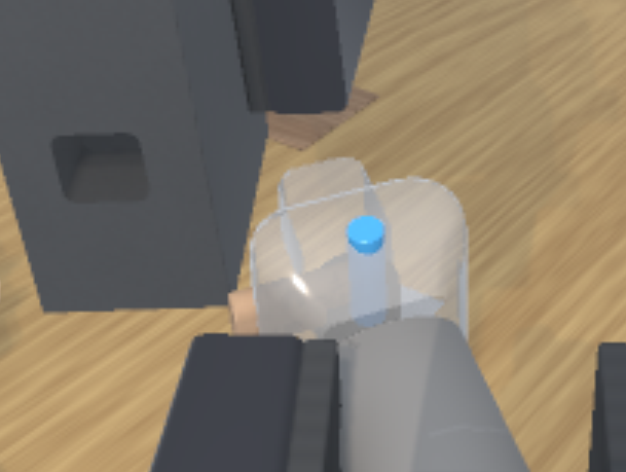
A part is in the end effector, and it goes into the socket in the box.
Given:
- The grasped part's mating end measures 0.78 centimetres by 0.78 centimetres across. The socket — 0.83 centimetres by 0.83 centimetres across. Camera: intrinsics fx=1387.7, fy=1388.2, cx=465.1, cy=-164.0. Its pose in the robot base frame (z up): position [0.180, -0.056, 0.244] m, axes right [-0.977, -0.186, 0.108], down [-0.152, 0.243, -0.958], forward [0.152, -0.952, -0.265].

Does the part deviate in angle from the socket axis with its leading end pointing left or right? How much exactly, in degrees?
Left, 21°

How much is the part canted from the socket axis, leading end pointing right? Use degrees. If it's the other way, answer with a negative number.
-21

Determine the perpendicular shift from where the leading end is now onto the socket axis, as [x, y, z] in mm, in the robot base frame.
[19.6, 3.8, -1.2]

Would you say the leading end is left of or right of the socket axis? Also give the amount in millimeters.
Right, 20 mm

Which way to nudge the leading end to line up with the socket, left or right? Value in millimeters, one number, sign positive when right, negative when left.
-20

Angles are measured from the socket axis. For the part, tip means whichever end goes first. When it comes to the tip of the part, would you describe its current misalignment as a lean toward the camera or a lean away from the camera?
Away

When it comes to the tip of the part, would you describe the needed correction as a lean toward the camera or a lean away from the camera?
Toward

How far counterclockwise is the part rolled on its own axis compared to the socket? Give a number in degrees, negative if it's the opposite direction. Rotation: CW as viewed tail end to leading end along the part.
-4

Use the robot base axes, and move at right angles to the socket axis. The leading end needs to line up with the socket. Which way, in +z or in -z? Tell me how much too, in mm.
-z, 1 mm

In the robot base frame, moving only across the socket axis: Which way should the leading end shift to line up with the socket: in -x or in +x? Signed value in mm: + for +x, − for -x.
20

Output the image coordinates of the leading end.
(316, 188)

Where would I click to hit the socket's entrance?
(101, 168)

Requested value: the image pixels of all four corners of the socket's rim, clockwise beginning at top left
(47, 135), (137, 132), (152, 200), (65, 204)

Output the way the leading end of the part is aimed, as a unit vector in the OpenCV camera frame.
[-0.36, -0.44, 0.83]

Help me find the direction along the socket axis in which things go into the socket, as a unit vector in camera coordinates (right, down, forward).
[0.01, -0.48, 0.88]

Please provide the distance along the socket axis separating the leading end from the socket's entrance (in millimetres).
1 mm

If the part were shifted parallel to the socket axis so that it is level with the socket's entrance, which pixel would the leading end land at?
(318, 178)
